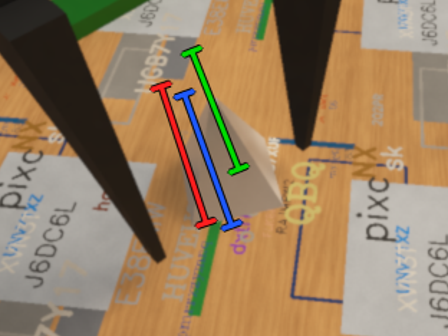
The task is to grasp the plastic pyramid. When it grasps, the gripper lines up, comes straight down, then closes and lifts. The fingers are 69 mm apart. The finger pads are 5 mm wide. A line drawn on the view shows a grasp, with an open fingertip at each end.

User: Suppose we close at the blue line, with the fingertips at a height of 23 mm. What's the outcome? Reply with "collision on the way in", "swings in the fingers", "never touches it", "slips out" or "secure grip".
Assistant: secure grip
